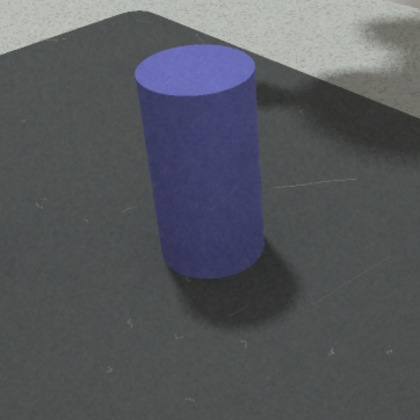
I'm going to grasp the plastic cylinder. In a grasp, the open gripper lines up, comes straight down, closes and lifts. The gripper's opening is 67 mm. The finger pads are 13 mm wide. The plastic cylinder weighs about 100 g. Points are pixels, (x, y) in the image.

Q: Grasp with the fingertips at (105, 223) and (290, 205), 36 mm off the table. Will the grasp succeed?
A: No
